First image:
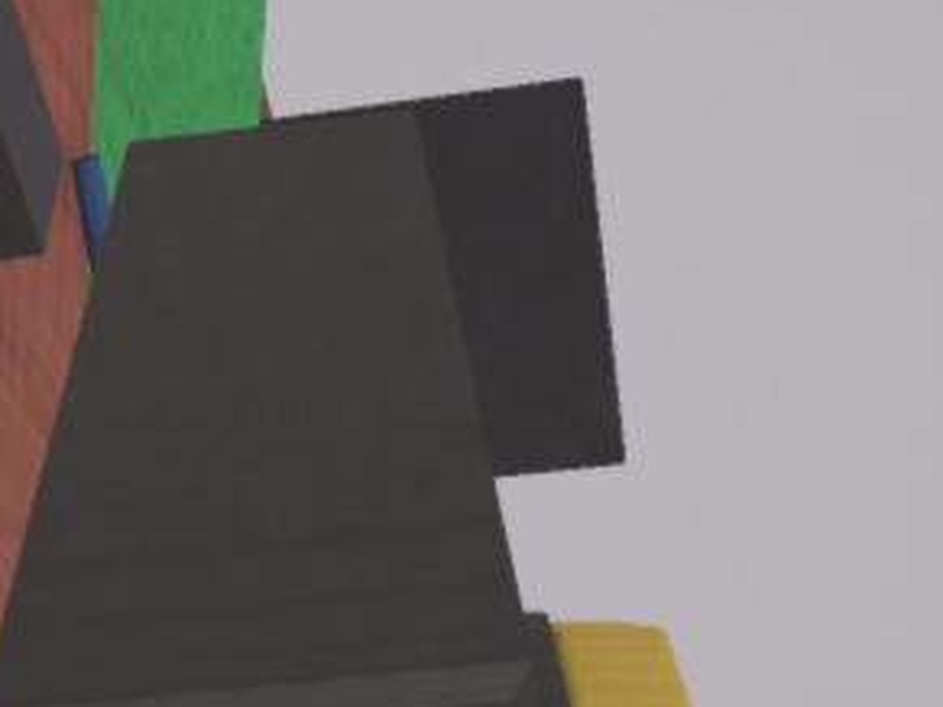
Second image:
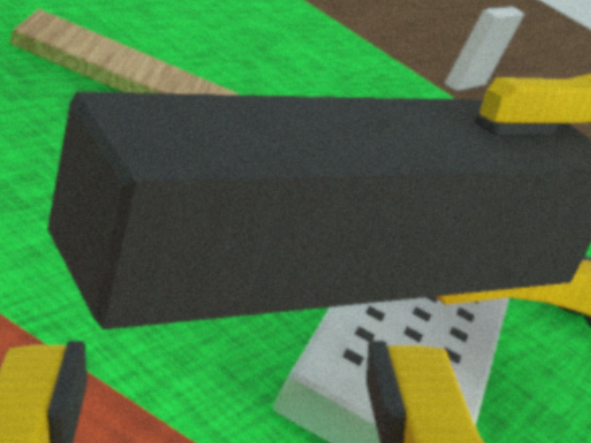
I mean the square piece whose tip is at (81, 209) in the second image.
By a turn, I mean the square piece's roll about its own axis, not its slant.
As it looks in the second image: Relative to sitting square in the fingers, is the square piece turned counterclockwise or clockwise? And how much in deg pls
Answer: clockwise, 7°
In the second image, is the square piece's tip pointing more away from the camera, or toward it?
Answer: toward
